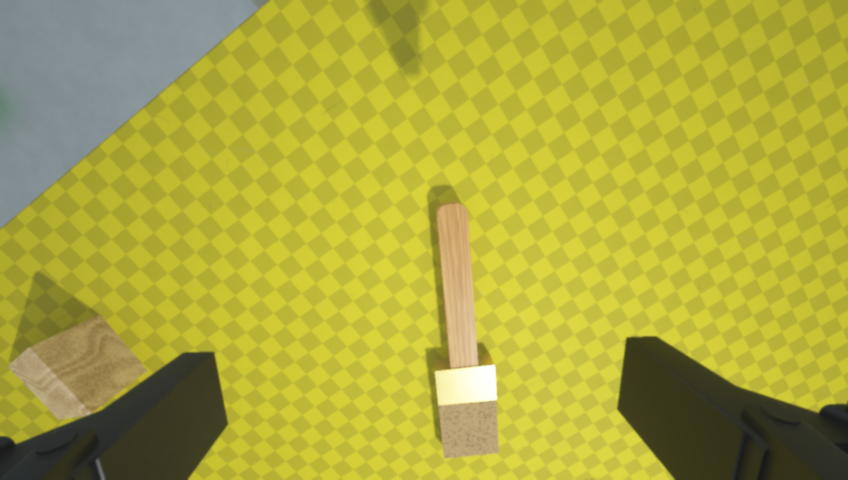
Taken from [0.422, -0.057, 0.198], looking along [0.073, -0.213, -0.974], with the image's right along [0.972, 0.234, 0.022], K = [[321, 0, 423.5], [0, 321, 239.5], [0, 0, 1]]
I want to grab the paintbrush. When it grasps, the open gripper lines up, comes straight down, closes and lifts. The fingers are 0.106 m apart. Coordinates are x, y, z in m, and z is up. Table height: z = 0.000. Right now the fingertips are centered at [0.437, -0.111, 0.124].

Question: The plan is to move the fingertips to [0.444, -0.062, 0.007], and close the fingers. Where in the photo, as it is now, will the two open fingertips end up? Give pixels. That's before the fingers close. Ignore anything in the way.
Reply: [361, 185] and [541, 180]

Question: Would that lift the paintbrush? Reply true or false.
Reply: false
